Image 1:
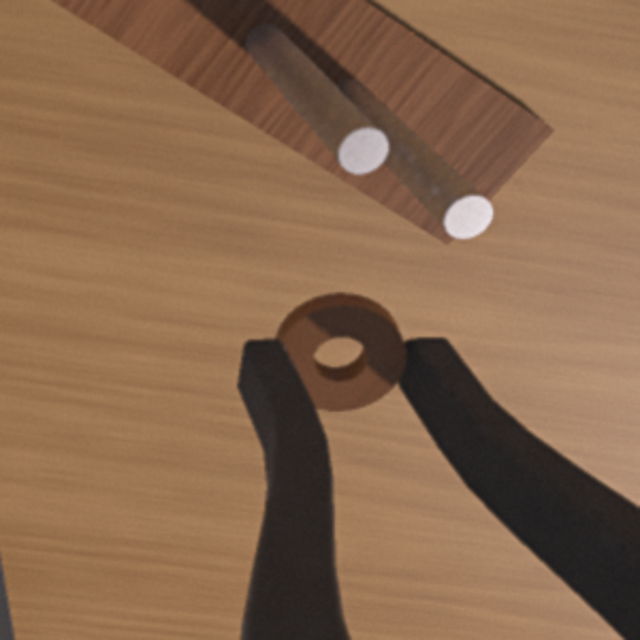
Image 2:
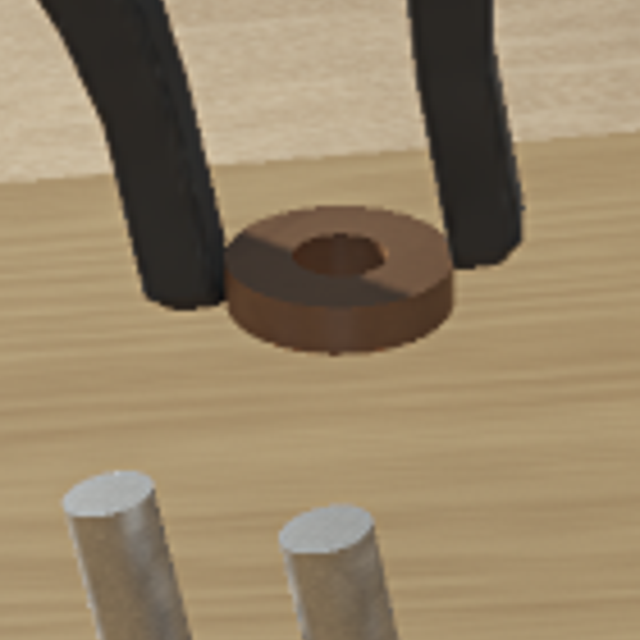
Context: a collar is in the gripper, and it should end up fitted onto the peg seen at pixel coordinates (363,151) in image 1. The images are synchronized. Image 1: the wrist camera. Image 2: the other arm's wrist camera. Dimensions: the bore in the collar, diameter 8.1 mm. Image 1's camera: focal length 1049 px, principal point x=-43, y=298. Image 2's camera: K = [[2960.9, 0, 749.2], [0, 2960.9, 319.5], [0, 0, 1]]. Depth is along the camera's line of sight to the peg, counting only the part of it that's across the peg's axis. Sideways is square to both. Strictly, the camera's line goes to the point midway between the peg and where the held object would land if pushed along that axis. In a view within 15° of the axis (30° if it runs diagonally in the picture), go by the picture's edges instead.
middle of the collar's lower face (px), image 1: x=336, y=345
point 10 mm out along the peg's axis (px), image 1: x=387, y=177
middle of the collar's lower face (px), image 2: x=340, y=303
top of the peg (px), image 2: x=325, y=529
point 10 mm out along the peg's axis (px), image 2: x=300, y=416
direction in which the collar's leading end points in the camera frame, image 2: [-0.06, 0.89, 0.46]
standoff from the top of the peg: 4 mm
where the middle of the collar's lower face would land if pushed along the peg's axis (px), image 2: x=350, y=347
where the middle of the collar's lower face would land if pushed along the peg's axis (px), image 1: x=328, y=331
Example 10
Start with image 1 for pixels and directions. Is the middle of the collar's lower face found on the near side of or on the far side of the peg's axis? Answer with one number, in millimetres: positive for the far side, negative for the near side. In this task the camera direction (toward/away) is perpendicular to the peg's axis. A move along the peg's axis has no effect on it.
25
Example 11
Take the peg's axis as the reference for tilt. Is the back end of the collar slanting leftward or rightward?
It slants leftward.
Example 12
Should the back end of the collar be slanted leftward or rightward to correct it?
It should be slanted rightward.
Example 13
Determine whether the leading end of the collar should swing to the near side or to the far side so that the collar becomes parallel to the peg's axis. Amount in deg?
8.6° to the near side
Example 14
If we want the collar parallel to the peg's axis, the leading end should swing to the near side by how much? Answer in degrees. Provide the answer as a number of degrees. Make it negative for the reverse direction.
8.6
